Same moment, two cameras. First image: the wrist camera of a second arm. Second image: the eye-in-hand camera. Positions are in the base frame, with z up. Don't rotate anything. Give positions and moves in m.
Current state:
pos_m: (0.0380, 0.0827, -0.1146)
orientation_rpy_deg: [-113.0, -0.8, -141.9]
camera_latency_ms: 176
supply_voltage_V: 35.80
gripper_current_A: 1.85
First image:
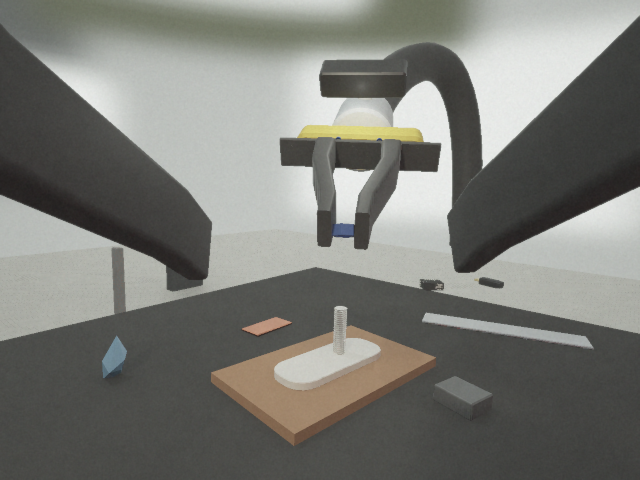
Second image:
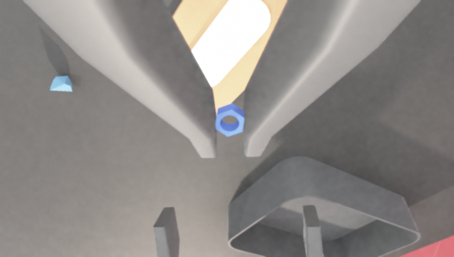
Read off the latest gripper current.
1.85 A
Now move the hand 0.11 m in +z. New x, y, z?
(0.0380, 0.0827, -0.0046)
